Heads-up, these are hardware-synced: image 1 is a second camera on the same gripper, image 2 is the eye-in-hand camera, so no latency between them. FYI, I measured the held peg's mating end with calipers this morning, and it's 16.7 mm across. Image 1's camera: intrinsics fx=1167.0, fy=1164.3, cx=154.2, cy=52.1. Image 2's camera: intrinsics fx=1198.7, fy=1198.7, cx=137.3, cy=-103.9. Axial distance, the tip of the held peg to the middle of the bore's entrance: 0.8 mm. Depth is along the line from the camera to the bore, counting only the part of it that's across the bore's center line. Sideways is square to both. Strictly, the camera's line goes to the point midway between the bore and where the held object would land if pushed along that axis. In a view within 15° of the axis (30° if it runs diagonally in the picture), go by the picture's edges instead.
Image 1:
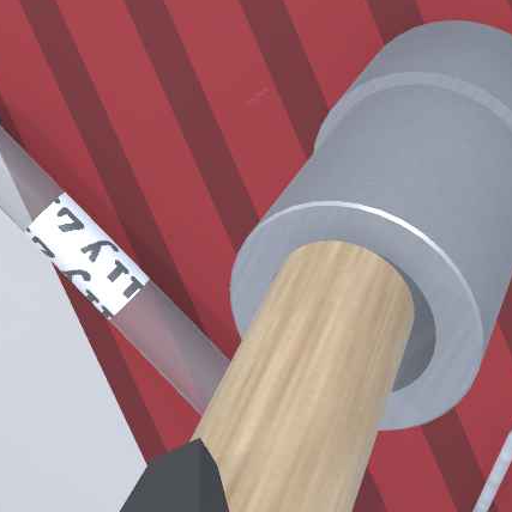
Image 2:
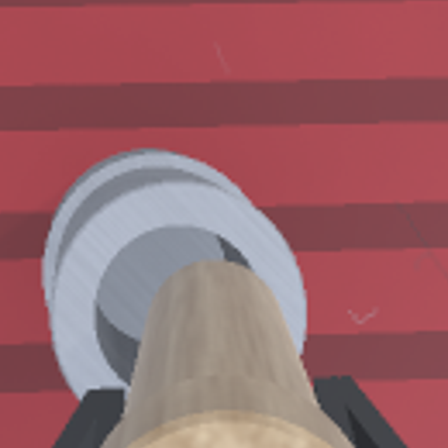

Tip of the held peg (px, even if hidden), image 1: [347, 290]
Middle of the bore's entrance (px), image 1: [349, 320]
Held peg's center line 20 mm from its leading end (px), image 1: [301, 400]
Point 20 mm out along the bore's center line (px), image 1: [295, 417]
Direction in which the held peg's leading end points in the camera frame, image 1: [0.38, -0.41, 0.83]
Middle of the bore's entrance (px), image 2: [179, 313]
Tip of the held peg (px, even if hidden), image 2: [214, 328]
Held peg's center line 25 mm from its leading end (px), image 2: [218, 374]
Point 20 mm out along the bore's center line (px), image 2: [194, 344]
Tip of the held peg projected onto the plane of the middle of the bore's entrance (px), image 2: [214, 327]
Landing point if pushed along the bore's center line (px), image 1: [349, 287]
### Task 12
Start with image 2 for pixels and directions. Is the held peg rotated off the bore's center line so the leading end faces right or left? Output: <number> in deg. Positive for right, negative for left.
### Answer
+6
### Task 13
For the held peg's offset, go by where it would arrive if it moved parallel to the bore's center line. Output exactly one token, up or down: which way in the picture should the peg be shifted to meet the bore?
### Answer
up
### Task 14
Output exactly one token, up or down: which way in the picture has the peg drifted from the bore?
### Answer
down
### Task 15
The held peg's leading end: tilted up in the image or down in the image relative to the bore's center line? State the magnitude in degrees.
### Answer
Up, 1°
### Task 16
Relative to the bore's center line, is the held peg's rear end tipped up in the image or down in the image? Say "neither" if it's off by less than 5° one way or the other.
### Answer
neither
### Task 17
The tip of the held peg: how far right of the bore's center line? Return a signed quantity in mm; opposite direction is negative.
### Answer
+4.3
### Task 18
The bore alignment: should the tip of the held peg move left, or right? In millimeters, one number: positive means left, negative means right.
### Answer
+4.3
